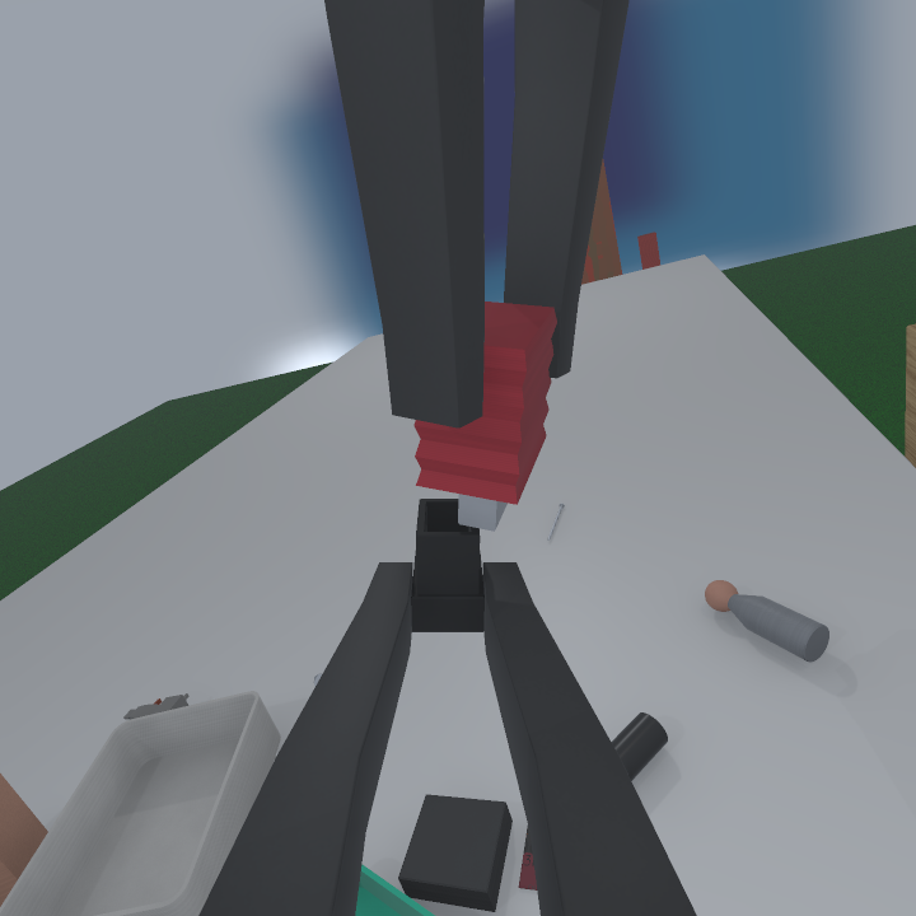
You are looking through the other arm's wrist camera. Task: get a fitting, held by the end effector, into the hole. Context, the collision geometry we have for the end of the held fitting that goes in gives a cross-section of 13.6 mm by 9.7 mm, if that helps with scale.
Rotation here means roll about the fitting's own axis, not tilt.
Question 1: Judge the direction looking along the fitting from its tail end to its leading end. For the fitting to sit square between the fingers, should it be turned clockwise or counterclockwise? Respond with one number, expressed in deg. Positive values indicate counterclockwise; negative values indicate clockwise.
-14
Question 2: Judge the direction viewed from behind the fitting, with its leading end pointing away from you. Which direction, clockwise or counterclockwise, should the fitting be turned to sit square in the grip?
Clockwise
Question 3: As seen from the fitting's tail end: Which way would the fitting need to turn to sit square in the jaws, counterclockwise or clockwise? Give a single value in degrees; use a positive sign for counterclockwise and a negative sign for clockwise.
-14
